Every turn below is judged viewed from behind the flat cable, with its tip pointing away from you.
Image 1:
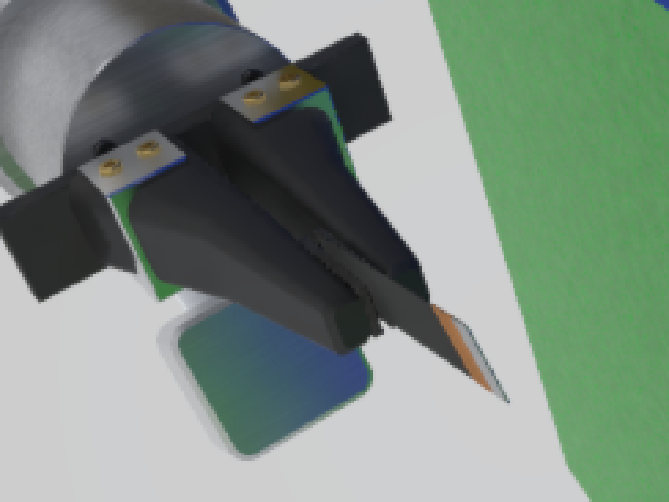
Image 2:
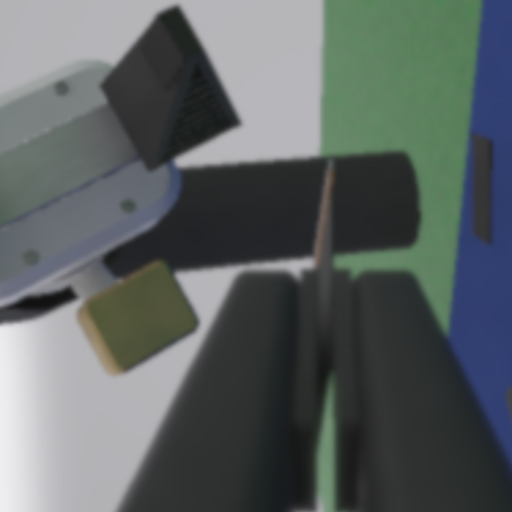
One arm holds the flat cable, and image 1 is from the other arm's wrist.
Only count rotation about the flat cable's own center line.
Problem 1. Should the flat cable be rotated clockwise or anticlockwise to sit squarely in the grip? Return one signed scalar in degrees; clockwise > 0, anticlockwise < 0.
-8
